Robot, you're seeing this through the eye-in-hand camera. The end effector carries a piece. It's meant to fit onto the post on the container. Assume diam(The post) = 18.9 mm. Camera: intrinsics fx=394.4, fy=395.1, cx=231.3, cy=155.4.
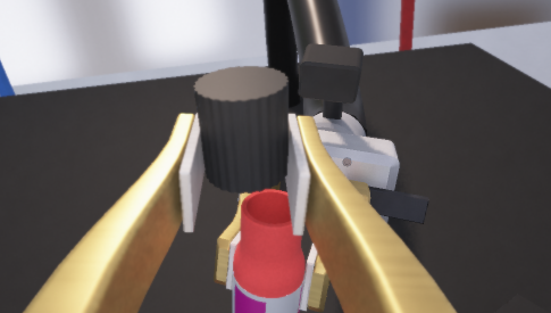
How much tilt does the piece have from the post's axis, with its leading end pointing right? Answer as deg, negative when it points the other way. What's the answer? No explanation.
+4.5
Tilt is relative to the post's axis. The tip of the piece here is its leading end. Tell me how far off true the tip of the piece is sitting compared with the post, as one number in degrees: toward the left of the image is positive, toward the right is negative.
-4.5°
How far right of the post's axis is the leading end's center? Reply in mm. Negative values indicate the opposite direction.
-8.1
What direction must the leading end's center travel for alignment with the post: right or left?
Right
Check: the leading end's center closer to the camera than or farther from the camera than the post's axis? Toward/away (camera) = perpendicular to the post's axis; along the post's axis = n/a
Farther
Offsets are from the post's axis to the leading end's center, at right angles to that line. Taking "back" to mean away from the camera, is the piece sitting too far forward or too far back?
too far back
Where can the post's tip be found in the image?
[272, 207]
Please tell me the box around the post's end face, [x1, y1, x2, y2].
[240, 188, 304, 227]
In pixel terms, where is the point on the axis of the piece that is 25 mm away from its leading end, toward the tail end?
[241, 88]
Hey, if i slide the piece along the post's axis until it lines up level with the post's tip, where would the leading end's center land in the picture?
[246, 196]
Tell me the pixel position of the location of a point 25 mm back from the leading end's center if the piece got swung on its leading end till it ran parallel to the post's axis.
[248, 87]
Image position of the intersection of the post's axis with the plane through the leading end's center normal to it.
[274, 178]
